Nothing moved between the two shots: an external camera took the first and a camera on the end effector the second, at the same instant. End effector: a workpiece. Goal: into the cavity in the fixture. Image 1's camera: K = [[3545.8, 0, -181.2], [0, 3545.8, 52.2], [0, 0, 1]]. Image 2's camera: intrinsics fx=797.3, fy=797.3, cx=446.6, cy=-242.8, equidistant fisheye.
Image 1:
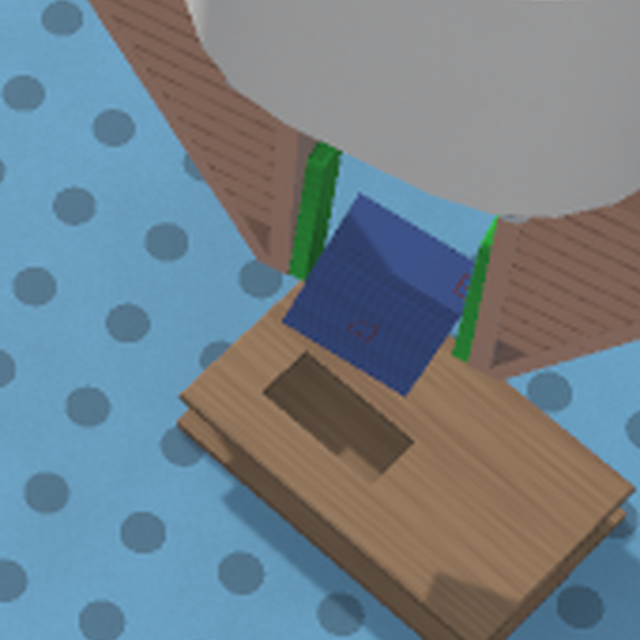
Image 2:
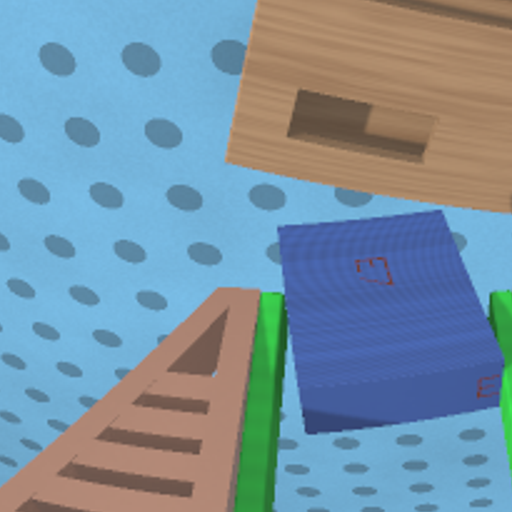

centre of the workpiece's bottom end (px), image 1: [356, 337]
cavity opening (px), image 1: [338, 417]
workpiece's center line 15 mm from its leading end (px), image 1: [388, 287]
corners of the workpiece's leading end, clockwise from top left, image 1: [308, 278], [431, 352], [405, 397], [281, 322]
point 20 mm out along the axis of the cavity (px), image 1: [351, 352]
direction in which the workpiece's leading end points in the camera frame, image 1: [-0.15, 0.51, 0.85]
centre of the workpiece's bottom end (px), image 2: [361, 243]
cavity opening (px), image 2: [362, 128]
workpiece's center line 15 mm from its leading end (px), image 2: [384, 332]
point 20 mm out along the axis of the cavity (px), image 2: [360, 225]
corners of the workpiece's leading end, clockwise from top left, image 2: [277, 225], [441, 208], [440, 257], [283, 274]
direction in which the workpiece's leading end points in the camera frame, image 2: [-0.24, -0.12, 0.96]
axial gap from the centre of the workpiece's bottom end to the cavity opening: 23.8 mm
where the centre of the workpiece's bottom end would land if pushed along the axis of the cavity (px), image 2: [363, 125]
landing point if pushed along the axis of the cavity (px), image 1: [340, 414]

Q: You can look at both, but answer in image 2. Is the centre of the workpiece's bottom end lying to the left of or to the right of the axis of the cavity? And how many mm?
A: 0.1 mm right

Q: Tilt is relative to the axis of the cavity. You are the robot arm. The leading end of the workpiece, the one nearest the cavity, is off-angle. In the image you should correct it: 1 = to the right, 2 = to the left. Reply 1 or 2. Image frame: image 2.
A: 1

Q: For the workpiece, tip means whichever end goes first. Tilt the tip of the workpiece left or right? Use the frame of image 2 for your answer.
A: Right

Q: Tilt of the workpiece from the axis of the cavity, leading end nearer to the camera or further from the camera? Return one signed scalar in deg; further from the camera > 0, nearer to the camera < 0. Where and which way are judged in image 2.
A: 5.2

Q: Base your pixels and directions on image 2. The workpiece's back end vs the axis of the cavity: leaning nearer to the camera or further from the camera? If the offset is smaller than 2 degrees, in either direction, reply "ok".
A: nearer

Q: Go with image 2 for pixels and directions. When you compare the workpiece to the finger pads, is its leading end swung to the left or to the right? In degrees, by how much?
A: 9.6 degrees left

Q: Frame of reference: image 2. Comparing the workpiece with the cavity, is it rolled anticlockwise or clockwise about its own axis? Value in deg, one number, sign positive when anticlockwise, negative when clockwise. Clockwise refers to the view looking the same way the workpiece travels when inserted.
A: 14.3
